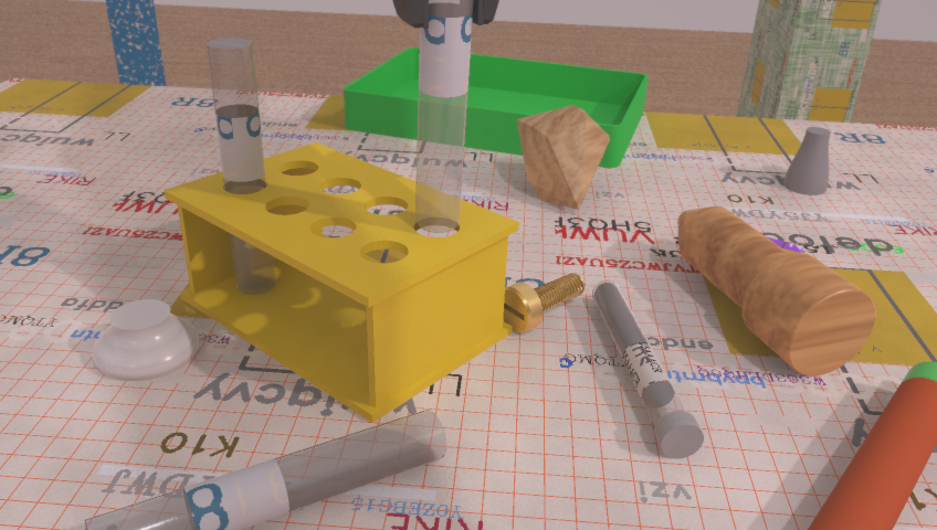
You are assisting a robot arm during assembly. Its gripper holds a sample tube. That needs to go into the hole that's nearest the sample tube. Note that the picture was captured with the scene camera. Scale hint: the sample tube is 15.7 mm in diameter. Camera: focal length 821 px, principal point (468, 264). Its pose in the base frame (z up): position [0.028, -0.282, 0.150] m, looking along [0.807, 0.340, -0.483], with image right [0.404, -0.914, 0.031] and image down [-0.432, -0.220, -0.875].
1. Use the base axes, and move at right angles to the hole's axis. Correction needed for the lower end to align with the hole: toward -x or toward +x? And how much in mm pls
0 mm
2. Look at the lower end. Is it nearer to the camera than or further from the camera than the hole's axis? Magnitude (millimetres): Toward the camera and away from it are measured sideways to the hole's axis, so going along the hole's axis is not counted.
0 mm
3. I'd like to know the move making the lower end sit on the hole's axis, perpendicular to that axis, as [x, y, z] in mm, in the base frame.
[0.1, 0.1, 0.0]
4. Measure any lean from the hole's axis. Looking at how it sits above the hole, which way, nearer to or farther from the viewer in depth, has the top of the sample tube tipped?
Toward the viewer
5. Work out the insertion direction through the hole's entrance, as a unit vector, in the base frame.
[0.00, 0.00, -1.00]
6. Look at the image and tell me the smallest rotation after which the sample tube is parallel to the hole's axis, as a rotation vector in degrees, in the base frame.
[-3, 3, 0]
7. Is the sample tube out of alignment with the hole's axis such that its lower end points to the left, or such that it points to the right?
Left
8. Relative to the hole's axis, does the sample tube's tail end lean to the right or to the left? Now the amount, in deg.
Right, 1.6°
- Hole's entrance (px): (436, 227)
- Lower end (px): (437, 222)
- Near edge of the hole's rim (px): (436, 237)
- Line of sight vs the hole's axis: 63.7°
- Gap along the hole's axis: 2 mm
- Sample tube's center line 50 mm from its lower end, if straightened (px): (438, 84)
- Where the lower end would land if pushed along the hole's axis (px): (437, 227)
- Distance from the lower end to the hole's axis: 0 mm
